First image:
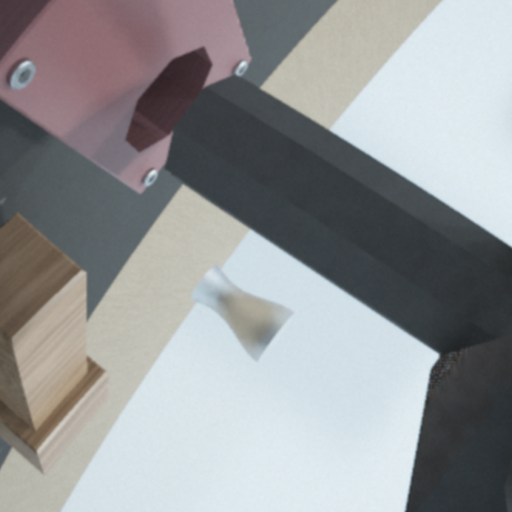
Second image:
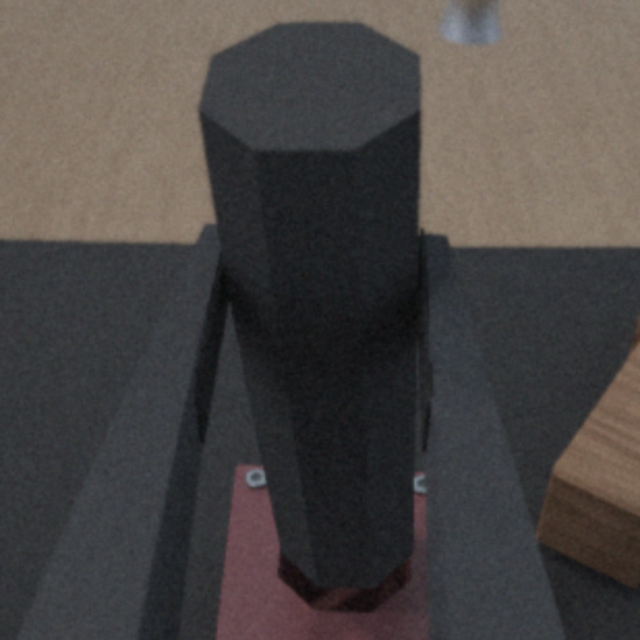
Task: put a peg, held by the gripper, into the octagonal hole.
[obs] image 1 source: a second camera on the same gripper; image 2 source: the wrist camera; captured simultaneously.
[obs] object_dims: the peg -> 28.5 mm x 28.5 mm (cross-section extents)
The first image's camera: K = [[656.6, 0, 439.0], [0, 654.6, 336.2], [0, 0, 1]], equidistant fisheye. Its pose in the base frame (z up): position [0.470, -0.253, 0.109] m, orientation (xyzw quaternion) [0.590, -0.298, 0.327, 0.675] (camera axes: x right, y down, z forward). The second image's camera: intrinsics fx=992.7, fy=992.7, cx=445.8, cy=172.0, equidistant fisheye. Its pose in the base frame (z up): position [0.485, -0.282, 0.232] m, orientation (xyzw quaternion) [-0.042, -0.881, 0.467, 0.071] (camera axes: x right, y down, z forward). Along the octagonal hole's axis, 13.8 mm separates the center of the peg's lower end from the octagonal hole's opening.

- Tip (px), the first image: (206, 128)
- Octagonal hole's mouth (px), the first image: (170, 100)
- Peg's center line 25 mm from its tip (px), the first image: (285, 179)
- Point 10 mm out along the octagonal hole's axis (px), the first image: (198, 121)
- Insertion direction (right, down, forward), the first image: [-0.79, -0.60, -0.13]
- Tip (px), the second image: (347, 529)
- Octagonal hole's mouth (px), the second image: (344, 556)
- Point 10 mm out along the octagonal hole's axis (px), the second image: (345, 532)
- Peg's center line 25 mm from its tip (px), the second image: (342, 470)
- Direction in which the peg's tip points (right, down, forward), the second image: [-0.03, 0.75, 0.66]
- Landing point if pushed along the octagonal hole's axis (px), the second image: (347, 563)
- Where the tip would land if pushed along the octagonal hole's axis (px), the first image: (167, 99)

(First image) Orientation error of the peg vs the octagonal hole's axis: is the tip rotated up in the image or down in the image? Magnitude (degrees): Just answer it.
4° down

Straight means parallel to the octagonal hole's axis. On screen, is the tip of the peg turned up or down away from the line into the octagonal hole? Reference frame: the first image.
down

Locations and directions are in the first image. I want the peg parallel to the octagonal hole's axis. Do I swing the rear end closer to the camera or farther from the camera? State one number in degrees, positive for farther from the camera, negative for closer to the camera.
+7

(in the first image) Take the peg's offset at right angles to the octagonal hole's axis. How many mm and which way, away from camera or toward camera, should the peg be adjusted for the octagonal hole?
2.0 mm away from the camera.

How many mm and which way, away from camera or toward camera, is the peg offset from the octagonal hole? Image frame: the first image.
2.0 mm toward the camera.

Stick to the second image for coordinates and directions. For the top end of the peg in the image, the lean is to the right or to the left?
left

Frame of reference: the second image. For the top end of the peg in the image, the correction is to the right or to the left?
right
